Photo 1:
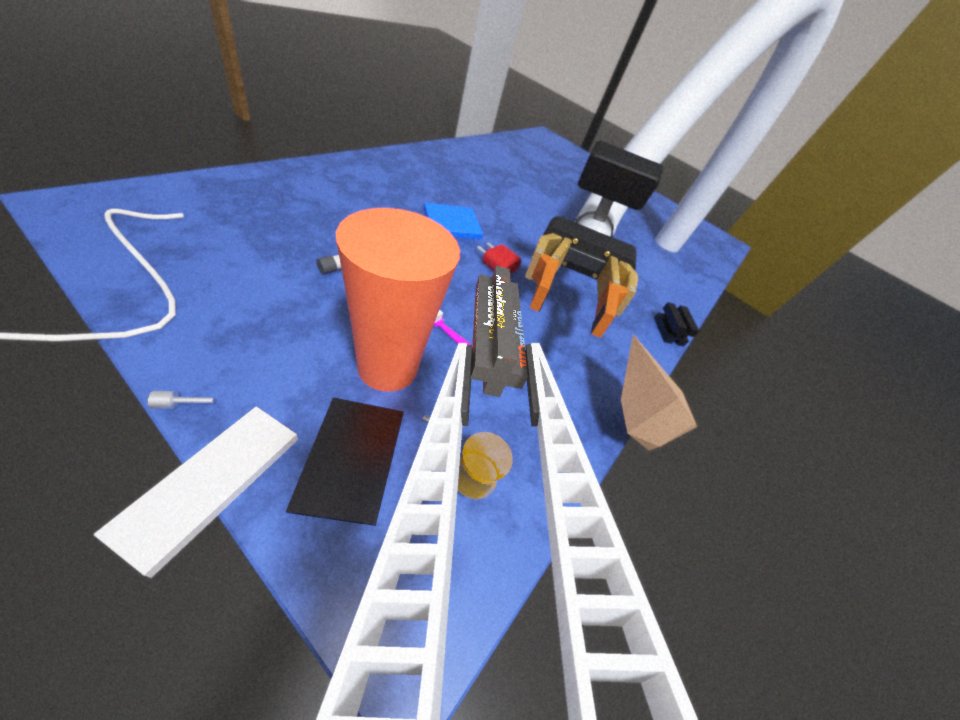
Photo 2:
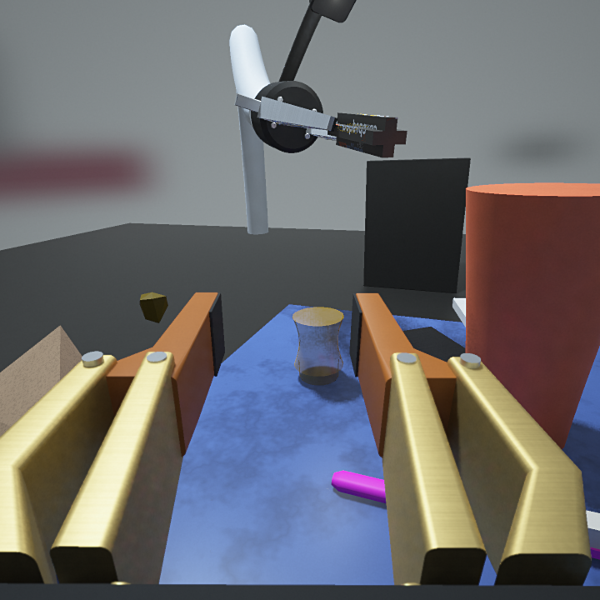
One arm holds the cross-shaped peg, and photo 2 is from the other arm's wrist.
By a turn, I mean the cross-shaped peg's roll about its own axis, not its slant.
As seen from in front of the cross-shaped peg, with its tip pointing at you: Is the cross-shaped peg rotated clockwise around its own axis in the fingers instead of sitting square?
no
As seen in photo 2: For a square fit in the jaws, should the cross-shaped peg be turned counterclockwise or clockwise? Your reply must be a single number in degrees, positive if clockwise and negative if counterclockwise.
16.5
